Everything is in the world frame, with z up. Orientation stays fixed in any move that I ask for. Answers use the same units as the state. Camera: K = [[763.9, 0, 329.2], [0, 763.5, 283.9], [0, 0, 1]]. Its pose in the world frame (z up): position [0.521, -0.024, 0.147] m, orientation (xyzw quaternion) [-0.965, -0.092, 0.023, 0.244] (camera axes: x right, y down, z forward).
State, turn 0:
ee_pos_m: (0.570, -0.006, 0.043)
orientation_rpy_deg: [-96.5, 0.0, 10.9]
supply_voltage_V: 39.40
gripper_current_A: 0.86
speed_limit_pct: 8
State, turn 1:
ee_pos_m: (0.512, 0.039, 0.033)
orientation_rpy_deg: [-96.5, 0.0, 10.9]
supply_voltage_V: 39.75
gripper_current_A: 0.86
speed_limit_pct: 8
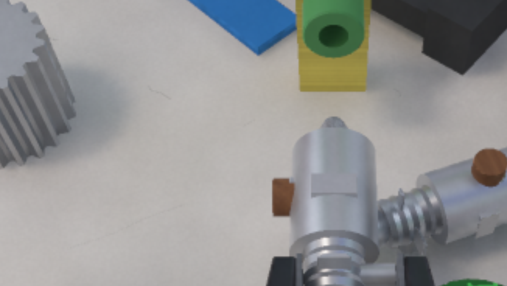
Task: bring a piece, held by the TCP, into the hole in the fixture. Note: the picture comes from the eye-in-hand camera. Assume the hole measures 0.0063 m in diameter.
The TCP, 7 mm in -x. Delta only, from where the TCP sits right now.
(-0.007, 0.000, 0.000)
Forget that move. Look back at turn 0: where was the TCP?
(0.570, -0.006, 0.043)
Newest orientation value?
[-96.5, 0.0, 10.9]
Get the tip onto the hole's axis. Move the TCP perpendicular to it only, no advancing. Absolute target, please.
(0.512, 0.039, 0.033)
